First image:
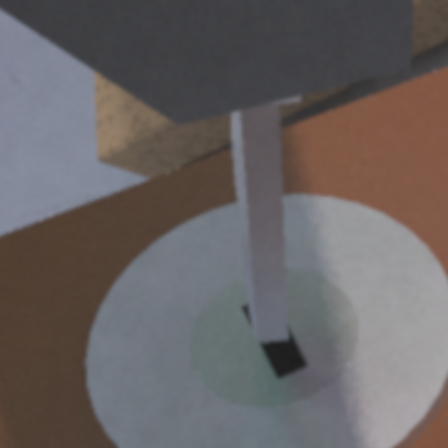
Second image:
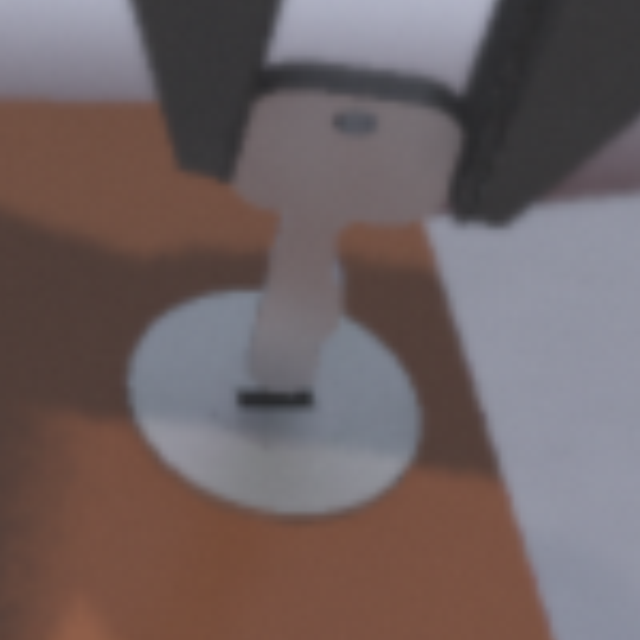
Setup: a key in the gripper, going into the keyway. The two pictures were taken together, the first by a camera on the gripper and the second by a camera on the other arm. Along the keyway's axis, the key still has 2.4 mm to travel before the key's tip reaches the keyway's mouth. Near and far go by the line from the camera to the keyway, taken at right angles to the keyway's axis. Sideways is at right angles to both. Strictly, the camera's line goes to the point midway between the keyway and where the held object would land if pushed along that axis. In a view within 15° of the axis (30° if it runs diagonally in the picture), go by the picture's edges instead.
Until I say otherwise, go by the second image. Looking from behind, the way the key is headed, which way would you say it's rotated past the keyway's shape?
Clockwise.
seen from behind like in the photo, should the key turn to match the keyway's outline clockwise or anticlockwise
anticlockwise
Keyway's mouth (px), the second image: [275, 399]
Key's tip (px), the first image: [266, 320]
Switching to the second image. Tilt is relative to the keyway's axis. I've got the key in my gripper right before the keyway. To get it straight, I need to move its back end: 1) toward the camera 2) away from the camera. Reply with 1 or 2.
2
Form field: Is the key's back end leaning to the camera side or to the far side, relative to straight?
The back end leans 13° to the camera side.
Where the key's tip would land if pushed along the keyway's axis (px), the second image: [275, 399]
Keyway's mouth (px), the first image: [274, 336]
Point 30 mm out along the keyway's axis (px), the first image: [151, 78]
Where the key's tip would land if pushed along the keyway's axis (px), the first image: [274, 336]
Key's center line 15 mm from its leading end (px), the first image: [259, 207]
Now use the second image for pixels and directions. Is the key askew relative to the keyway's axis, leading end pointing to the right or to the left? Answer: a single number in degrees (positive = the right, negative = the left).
1
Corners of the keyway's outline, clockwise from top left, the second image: [234, 390], [311, 389], [317, 409], [239, 410]
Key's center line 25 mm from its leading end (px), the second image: [316, 253]
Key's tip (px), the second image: [280, 383]
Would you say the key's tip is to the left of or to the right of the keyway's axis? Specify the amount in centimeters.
0.00 cm
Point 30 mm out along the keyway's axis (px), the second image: [339, 193]
